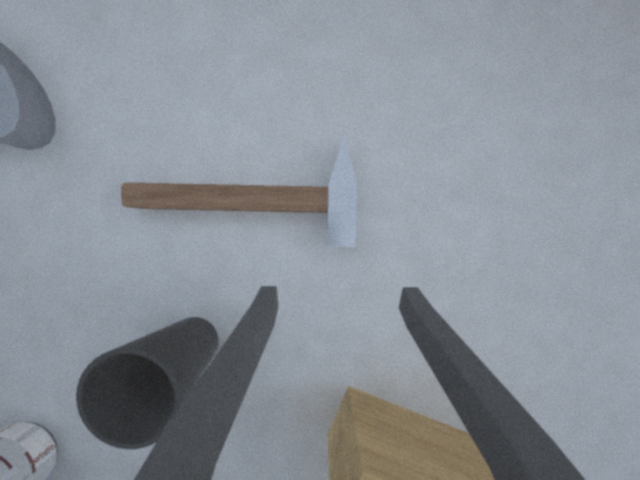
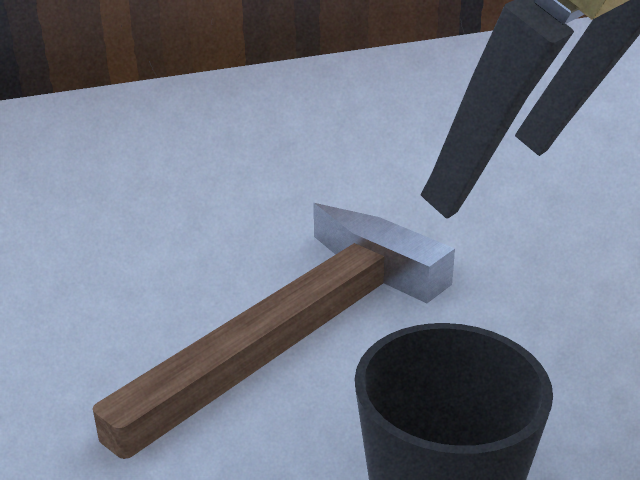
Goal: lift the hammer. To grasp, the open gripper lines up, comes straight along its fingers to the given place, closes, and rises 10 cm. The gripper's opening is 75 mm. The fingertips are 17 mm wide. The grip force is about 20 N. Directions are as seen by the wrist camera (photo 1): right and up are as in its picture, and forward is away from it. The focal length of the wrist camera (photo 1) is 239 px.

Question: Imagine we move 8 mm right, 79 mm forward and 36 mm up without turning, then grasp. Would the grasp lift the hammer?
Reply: Yes

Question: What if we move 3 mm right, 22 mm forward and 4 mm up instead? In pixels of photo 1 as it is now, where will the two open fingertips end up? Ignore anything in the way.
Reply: [287, 283] and [393, 284]

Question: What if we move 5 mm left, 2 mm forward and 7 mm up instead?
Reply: [270, 285] and [391, 286]

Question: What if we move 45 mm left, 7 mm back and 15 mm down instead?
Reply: [197, 326] and [326, 327]

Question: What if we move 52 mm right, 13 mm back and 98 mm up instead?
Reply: [367, 126] and [501, 127]
